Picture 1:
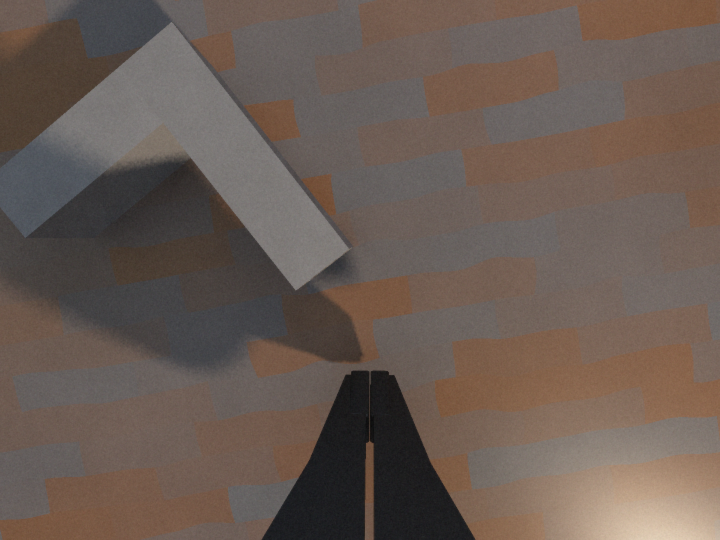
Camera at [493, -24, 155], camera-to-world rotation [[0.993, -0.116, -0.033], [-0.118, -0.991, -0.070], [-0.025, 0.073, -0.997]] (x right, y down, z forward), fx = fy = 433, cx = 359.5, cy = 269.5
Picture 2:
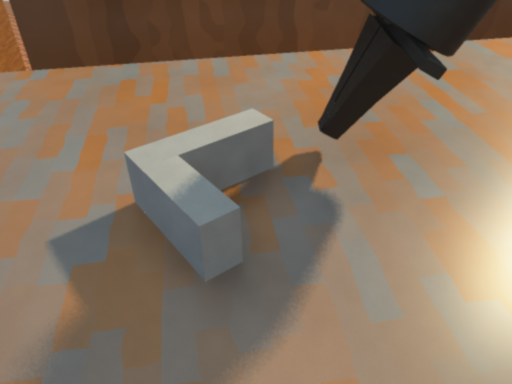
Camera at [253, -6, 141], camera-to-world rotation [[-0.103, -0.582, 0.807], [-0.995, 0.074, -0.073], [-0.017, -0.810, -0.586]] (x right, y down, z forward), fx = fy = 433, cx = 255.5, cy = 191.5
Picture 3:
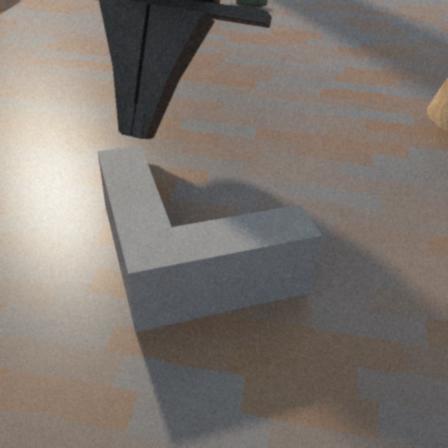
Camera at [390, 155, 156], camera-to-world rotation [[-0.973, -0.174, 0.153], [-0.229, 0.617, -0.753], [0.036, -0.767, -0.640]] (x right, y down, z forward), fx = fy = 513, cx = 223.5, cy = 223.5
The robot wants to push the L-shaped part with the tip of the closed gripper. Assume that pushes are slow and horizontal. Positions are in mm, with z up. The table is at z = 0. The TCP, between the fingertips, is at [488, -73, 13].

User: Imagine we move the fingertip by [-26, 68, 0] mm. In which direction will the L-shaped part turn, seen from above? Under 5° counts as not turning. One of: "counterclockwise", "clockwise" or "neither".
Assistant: counterclockwise

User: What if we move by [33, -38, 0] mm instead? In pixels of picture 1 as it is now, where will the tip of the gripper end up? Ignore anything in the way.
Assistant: [480, 481]

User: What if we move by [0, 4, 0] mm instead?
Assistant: [368, 372]

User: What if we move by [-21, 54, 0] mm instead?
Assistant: [286, 230]
